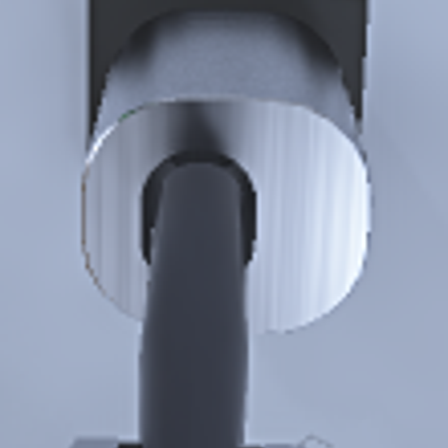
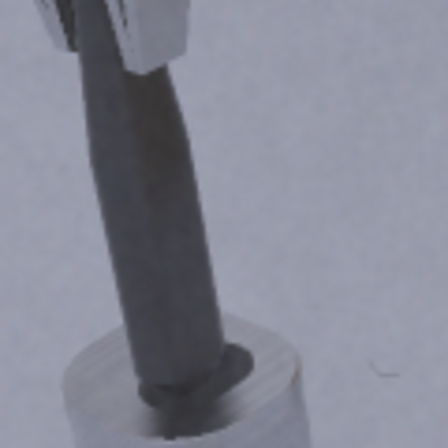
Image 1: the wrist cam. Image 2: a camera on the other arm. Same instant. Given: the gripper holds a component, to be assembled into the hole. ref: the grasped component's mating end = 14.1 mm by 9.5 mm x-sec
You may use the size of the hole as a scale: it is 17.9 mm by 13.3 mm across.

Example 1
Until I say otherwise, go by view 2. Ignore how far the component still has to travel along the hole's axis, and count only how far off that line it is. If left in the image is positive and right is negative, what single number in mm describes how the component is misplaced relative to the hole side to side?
+1.7 mm
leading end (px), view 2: (184, 381)
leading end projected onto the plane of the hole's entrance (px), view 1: (199, 205)
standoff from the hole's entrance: 0.2 mm
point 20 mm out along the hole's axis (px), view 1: (194, 308)
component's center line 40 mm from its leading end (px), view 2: (134, 125)
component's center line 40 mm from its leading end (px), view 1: (192, 404)
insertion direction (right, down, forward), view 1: [0.01, -0.30, 0.96]
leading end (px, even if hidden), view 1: (199, 205)
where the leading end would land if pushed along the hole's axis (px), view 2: (184, 382)
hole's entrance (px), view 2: (196, 375)
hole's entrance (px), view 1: (198, 222)
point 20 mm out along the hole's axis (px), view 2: (173, 252)
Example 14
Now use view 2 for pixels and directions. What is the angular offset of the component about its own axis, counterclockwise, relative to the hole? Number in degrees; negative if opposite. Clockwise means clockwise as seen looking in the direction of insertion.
-1
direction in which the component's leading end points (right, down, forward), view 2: [0.19, 0.81, 0.55]
